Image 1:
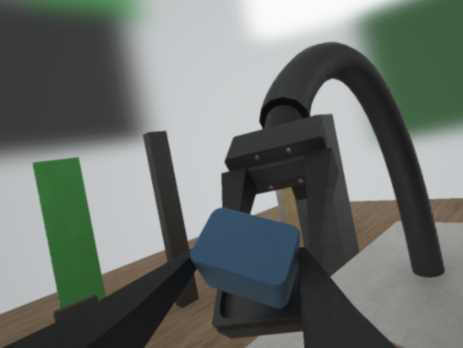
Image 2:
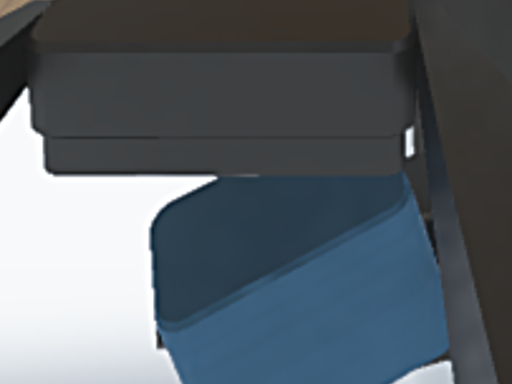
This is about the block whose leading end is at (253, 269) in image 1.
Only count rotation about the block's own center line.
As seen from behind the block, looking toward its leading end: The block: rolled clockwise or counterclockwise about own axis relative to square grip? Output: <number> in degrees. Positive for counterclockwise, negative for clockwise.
-16

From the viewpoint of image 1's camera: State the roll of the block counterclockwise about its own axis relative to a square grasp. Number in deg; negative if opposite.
-16

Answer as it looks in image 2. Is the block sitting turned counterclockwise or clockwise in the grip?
counterclockwise
